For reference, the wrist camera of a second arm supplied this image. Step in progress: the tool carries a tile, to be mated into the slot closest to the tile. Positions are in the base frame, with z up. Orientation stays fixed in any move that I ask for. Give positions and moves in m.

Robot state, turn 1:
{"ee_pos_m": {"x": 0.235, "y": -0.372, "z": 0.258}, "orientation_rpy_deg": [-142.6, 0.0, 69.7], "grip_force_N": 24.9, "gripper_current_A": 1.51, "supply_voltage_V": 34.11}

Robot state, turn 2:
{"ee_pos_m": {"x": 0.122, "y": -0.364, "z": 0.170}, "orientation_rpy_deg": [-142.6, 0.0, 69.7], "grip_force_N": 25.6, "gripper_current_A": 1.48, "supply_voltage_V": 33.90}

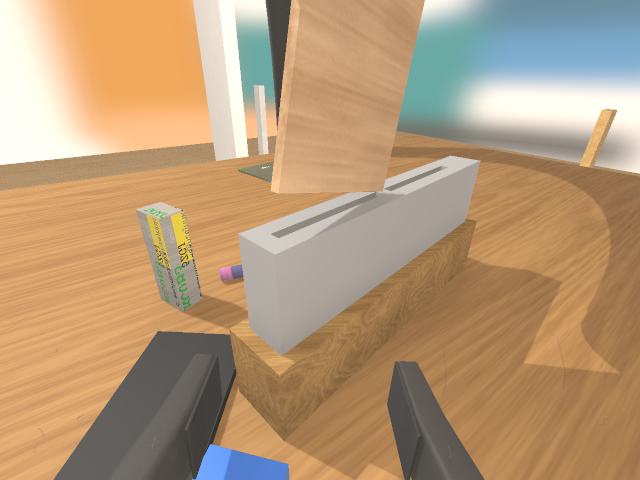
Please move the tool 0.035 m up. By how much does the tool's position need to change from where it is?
{"x": 0.000, "y": 0.000, "z": 0.035}
